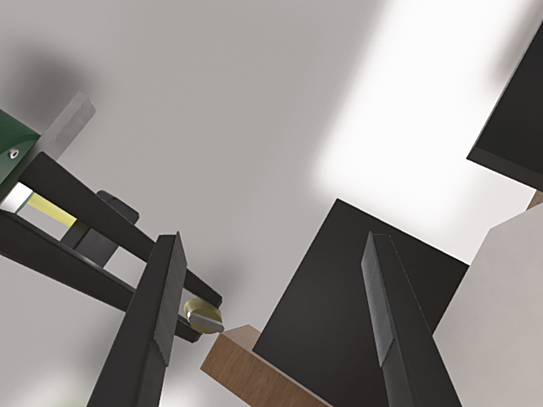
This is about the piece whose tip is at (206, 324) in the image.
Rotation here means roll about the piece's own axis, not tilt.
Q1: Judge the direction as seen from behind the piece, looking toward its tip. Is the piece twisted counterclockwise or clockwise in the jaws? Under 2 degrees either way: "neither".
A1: Clockwise

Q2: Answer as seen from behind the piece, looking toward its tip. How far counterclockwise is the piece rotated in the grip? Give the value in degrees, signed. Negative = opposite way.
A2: -12
